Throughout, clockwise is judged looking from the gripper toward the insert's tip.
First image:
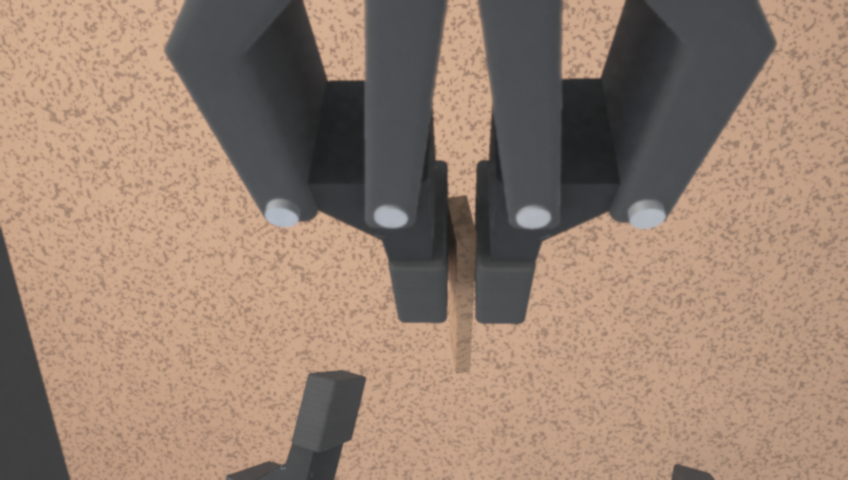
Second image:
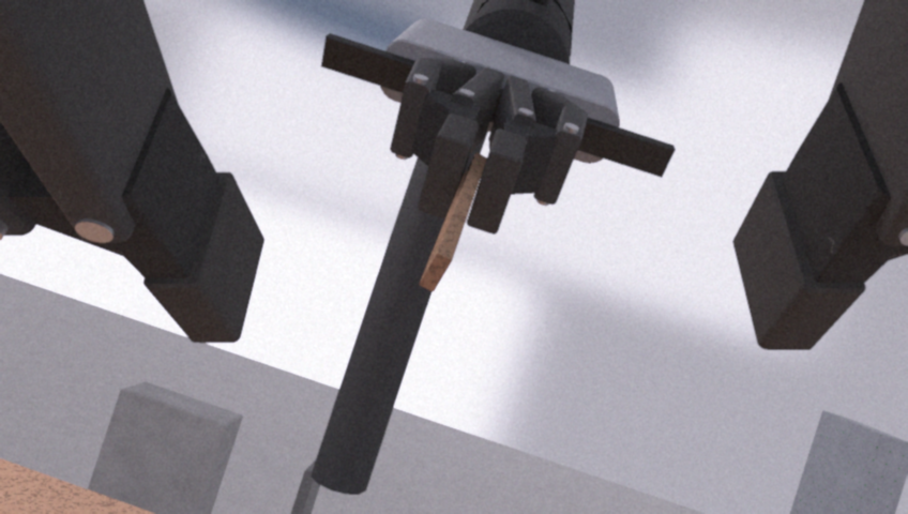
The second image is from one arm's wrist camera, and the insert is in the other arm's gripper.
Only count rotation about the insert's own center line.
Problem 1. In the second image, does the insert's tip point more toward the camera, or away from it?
toward
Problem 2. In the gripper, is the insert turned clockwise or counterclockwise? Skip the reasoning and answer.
counterclockwise
